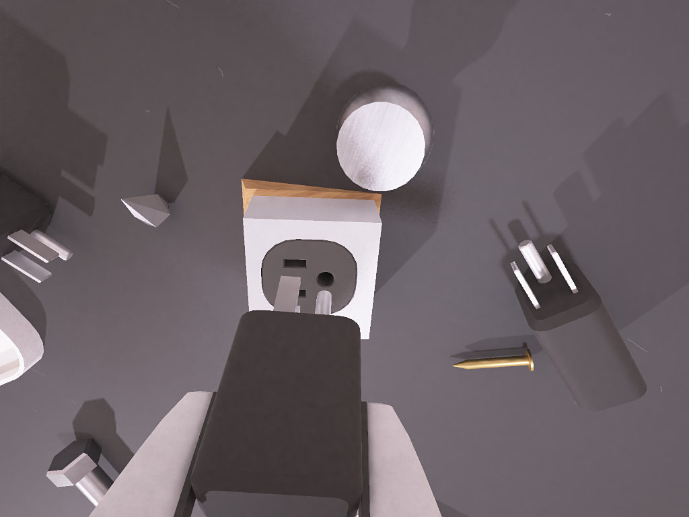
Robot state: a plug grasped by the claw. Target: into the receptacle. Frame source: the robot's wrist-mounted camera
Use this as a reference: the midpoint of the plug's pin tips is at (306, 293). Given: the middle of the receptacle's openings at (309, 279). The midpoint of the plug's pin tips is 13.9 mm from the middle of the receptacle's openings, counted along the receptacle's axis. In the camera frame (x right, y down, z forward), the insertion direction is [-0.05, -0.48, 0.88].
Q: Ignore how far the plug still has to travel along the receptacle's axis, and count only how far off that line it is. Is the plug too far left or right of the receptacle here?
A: left
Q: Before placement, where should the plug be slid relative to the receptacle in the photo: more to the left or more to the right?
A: It should be slid more to the right.
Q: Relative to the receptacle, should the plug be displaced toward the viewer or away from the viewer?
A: Away from the viewer
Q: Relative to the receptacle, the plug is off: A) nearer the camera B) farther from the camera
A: A
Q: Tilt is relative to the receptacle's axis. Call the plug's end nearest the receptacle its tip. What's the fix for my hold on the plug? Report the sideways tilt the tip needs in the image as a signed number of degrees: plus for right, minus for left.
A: -3.5°
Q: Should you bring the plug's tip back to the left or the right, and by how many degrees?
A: The left, 3.5°
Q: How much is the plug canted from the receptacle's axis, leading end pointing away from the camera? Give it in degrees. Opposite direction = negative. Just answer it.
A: -9.6
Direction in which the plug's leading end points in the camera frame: [0.02, -0.62, 0.79]
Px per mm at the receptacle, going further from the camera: 2.4
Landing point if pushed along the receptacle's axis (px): (307, 271)
